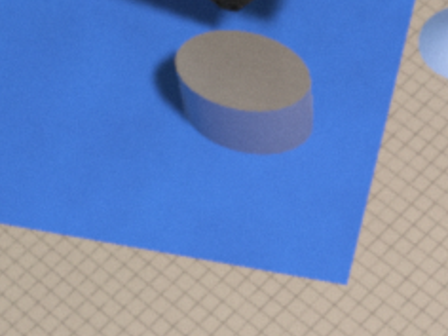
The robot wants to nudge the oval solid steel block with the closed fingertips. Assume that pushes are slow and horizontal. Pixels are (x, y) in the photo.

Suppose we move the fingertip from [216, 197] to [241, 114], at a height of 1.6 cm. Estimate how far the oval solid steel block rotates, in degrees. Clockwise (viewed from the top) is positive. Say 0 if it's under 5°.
0
